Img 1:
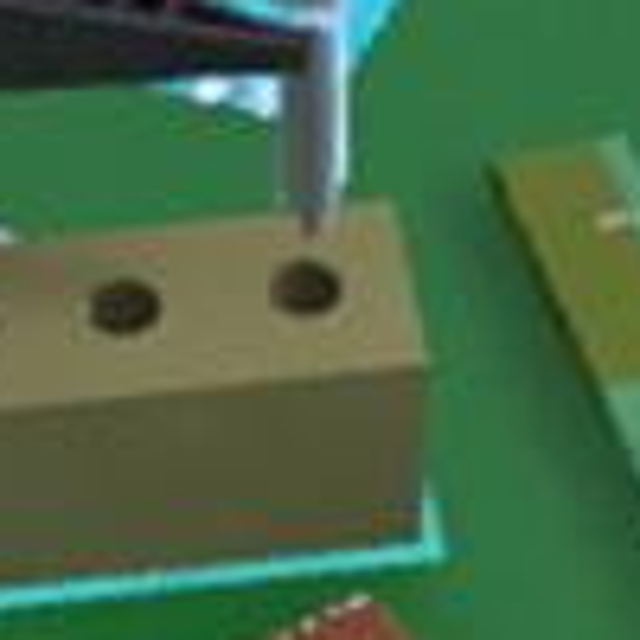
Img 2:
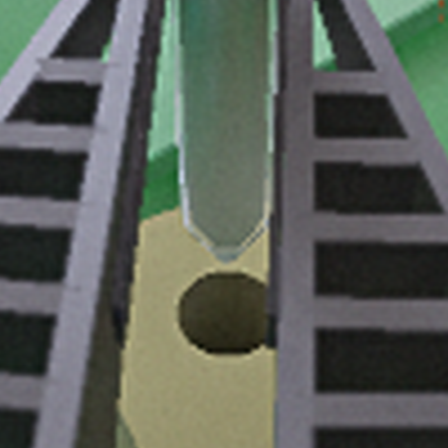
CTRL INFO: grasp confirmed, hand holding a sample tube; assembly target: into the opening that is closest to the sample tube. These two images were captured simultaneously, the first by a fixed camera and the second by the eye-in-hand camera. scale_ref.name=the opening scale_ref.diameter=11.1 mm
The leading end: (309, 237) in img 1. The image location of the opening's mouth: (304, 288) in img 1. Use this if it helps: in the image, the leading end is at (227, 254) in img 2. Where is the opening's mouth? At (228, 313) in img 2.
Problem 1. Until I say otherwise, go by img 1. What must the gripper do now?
It's lined up and straight, so slide it straight in.
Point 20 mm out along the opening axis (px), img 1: (304, 191)
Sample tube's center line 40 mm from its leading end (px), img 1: (309, 32)
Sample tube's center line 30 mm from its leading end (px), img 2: (224, 66)
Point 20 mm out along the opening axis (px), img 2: (227, 211)
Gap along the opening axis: 0.011 m
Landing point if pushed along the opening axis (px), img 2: (227, 306)
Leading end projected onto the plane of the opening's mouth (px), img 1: (309, 289)
